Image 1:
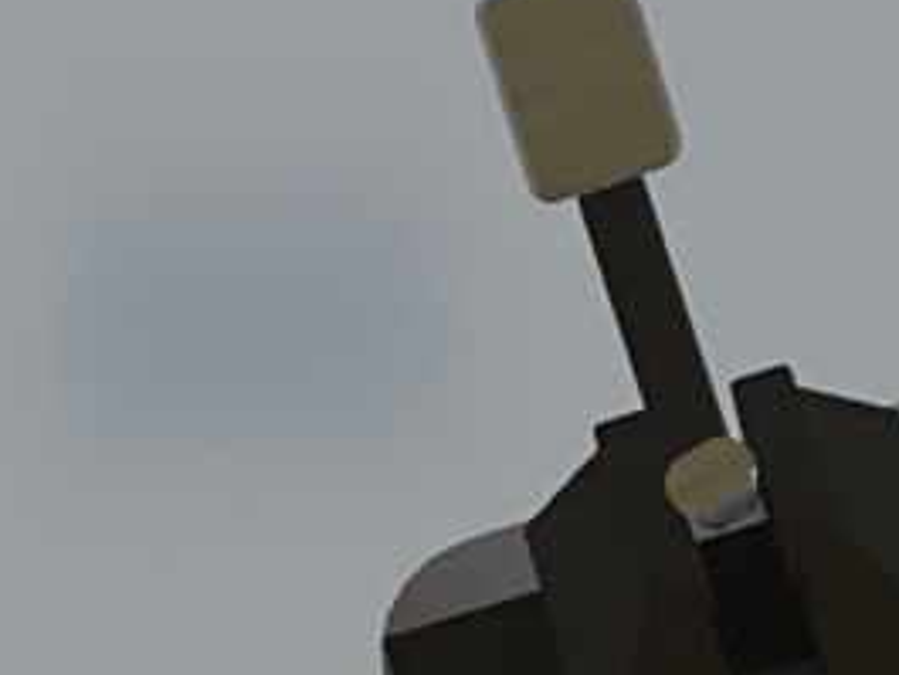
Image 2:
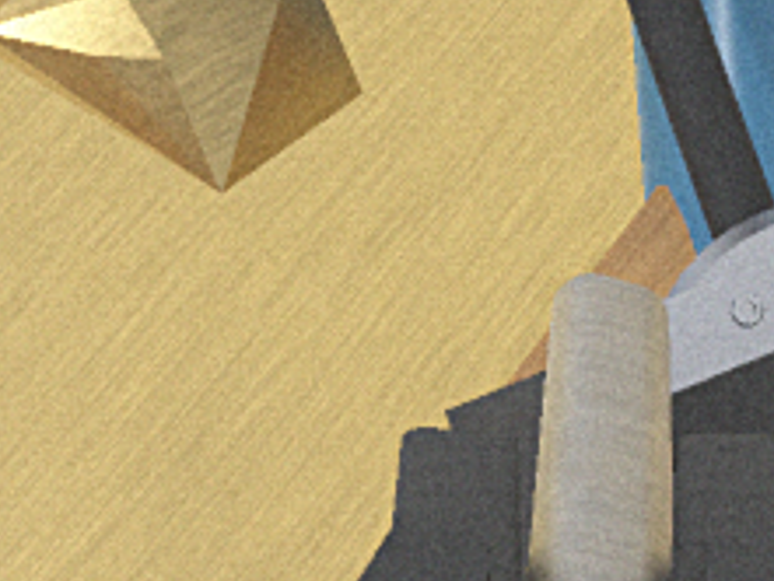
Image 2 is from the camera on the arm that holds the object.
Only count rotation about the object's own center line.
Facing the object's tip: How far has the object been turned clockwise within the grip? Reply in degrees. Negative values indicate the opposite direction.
-15
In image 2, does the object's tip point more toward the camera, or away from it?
away
